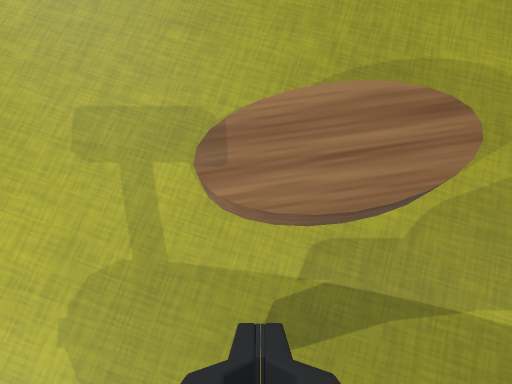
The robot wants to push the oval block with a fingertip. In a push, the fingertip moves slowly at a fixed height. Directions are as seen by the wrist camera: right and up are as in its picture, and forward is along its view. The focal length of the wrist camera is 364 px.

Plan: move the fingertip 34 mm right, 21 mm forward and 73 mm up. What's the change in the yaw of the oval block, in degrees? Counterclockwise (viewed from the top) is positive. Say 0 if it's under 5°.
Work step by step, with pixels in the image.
The push goes from (260, 341) to (331, 167).
In the image, it goes mostly up.
The center of mass is at (334, 154). Projected to the push's height, it's at (332, 158).
The push's line passes through the center of mass.
Pushing up, through the center of mass, slides it with almost no turn.
Answer: 0
